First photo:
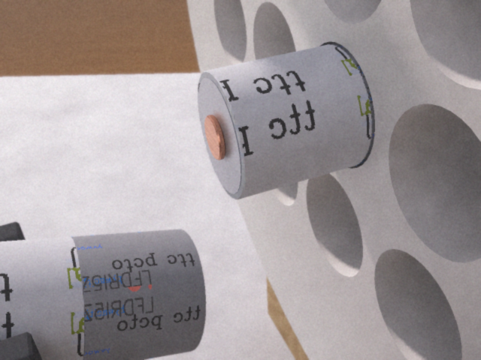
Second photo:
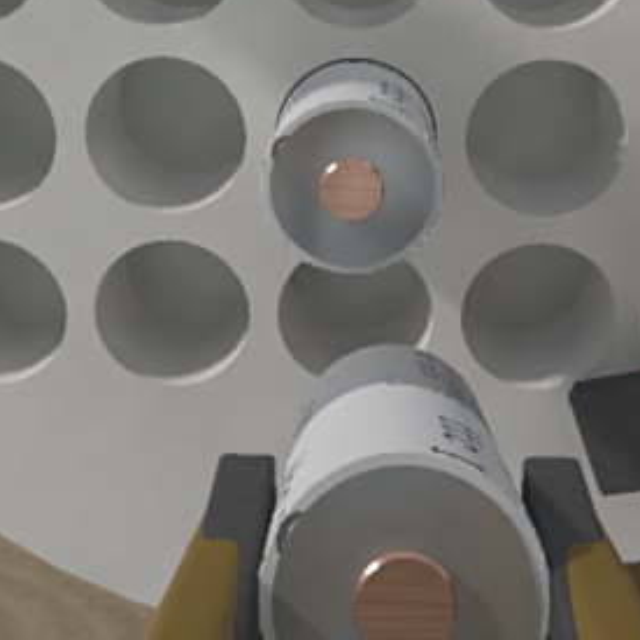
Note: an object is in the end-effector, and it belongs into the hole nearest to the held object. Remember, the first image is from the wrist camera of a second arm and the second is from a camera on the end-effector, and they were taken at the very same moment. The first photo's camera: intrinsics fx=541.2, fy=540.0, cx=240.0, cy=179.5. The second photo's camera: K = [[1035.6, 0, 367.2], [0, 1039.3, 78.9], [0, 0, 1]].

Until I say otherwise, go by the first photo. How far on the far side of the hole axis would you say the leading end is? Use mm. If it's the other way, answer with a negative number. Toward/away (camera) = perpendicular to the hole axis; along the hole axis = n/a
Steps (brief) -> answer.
The first photo: leading end at [184, 288], hole at [332, 223]
The second photo: leading end at [390, 441], hole at [355, 315]
Let g be the gap along the axis, d the offset away from the first photo's camera, and s the offset downward in the first photo
s ≈ 3.9 mm
In the first photo it looks 34.4 mm out along the axis: 0.91 g + 0.41 d - 0.01 s = 34.4
In the second photo it looks 5.6 mm across the axis (right is positive): -0.68 d + 0.73 s = 5.6
Solving: g = 39.7 mm, d = -4.0 mm
=> -4.0

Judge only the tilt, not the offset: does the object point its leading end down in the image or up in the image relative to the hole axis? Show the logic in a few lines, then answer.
Leading end at [184, 288]
30 mm back along its center line: [36, 307]
If it were straight, that would be at [41, 336]
The difference has a component of 28.9 px up in the image
At about 5.15 px/mm, that's 28.9 / 5.15 = 5.6 mm
Its tail end leans asin(5.6 / 30) = 11° that way, so its leading end points down in the image
=> Down

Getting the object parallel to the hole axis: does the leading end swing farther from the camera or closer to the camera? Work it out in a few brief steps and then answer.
If it were straight, the object would be seen about 83° from end-on
It's seen about 71° from end-on
Its tail end leans 83 - 71 = 12° closer to the camera, so its leading end points farther from the camera
=> Closer
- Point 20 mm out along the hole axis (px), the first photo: [257, 247]
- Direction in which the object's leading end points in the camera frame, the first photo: [0.90, -0.03, 0.43]
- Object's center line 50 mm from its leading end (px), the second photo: [404, 601]
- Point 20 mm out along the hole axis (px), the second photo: [352, 371]
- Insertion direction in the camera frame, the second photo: [0.01, -0.21, 0.98]
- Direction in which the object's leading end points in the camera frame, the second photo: [0.00, 0.07, 1.00]
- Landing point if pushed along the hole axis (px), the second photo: [387, 315]
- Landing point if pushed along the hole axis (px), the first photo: [344, 236]

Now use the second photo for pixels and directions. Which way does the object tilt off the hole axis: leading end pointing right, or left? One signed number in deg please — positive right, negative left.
0
